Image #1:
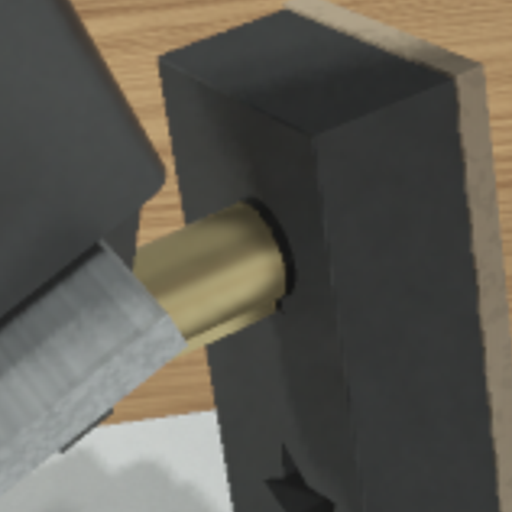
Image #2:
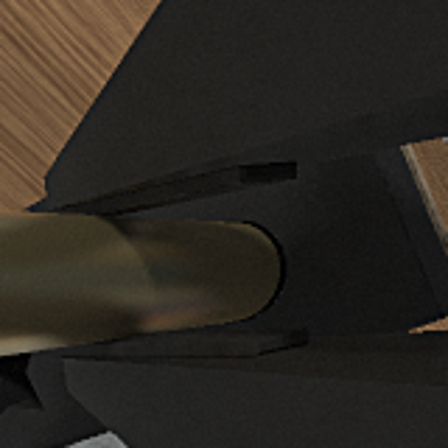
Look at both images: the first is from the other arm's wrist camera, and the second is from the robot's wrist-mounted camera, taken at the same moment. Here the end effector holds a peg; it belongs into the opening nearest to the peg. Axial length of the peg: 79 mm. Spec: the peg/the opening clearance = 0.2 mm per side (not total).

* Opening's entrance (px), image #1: (264, 246)
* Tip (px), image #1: (260, 249)
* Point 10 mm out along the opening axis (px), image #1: (200, 275)
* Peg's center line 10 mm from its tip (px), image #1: (193, 279)
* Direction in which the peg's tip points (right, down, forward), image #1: [0.86, -0.34, 0.38]
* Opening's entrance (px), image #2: (232, 271)
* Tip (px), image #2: (230, 272)
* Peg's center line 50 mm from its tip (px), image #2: (23, 282)
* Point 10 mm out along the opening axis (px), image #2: (207, 276)
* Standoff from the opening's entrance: 0.7 mm
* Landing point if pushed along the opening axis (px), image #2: (232, 271)
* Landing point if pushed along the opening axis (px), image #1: (264, 247)
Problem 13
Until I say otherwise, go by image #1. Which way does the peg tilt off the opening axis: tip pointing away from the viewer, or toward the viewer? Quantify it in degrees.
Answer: Toward, 5°
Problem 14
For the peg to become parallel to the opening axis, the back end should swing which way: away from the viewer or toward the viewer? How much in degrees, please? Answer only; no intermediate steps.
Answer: Toward, 5°
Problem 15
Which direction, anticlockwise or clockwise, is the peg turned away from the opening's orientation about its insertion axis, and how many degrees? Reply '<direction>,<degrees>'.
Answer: clockwise,3
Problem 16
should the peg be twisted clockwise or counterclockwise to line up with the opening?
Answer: counterclockwise
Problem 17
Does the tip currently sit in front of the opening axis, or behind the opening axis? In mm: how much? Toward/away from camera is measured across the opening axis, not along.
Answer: 0.0 mm
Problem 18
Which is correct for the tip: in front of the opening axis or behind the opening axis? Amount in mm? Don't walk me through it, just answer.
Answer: 0.0 mm
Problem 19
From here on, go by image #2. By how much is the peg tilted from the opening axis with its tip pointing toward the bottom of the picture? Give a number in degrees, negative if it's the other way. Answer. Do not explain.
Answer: 3
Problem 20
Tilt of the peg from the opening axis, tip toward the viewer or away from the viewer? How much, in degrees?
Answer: Toward, 4°
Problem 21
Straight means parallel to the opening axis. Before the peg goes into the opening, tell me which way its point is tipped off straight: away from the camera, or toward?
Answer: Toward
